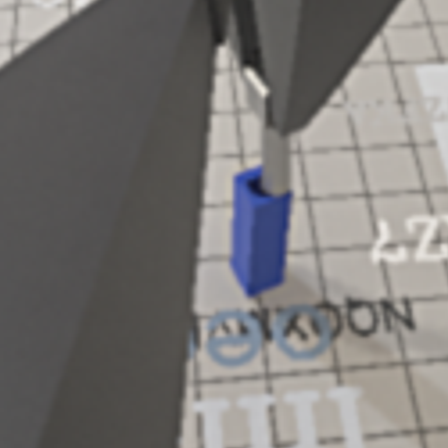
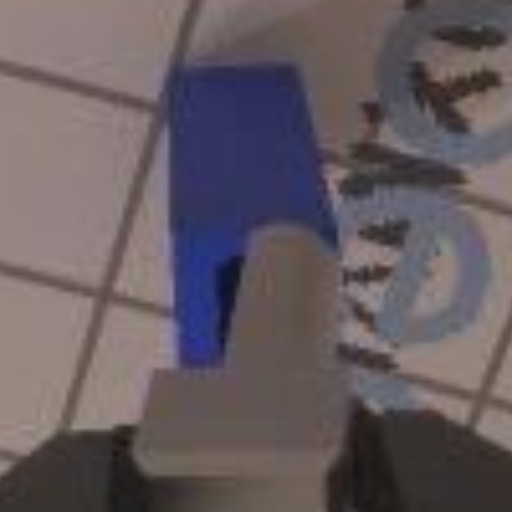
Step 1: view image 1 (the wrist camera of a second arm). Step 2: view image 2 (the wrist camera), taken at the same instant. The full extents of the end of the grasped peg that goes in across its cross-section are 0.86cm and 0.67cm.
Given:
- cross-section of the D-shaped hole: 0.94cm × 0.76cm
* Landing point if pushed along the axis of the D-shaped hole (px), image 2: (285, 273)

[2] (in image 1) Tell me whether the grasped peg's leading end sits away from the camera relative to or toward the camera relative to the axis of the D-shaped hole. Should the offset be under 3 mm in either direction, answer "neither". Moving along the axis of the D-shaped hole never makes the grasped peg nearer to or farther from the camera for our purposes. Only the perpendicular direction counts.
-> neither
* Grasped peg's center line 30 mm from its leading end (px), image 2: (254, 466)
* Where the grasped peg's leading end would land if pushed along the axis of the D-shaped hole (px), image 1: (276, 185)
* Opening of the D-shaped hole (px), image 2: (257, 312)

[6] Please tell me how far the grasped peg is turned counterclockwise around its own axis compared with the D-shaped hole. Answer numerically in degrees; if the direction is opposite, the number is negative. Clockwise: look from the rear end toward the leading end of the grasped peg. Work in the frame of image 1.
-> 1
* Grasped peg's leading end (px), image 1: (276, 184)
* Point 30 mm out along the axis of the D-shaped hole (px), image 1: (268, 111)
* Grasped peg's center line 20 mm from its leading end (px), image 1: (275, 131)
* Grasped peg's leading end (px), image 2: (285, 275)
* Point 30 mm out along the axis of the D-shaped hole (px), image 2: (280, 502)

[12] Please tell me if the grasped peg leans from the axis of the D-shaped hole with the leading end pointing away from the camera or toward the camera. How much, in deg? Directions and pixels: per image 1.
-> Toward, 6 deg

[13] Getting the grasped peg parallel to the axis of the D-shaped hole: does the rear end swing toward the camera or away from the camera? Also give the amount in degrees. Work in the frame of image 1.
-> Toward, 6 deg
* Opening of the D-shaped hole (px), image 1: (263, 183)
